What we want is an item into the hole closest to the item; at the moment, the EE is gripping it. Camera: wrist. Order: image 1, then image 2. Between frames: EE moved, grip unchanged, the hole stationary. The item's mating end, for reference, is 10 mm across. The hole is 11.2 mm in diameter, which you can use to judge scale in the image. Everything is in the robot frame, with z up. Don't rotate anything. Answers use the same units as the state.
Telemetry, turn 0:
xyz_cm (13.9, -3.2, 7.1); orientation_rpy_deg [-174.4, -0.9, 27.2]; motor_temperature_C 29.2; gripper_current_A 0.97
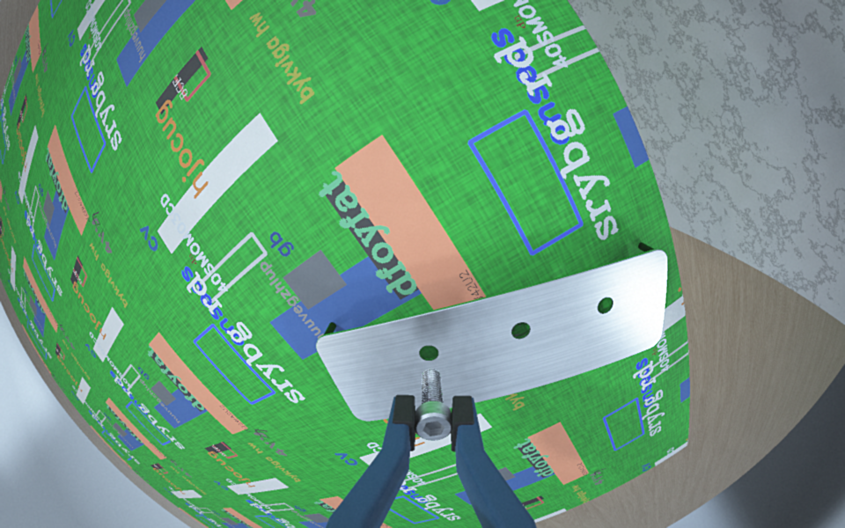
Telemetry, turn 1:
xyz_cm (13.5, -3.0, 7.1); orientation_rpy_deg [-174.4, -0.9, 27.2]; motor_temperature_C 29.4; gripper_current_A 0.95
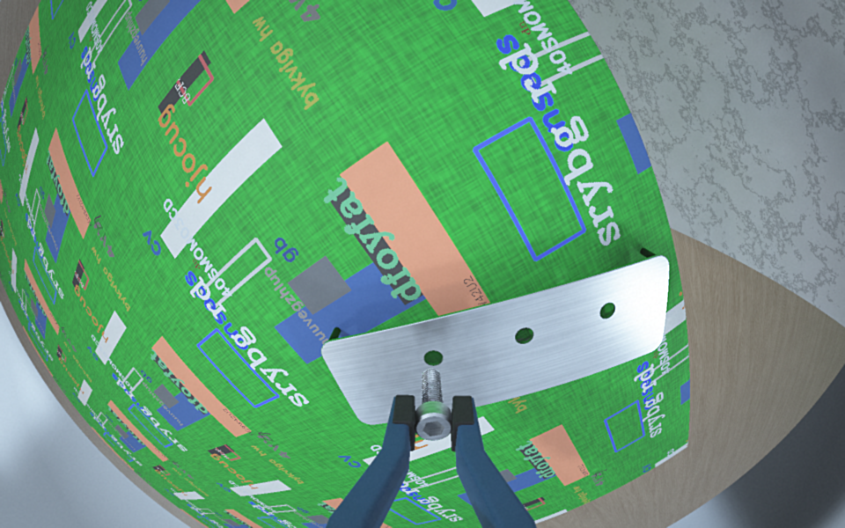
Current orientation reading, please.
[-174.4, -0.9, 27.2]
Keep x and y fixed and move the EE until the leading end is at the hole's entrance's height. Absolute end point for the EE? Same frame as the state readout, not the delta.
(13.5, -3.0, 5.1)
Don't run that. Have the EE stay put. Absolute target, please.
(13.5, -3.0, 7.1)
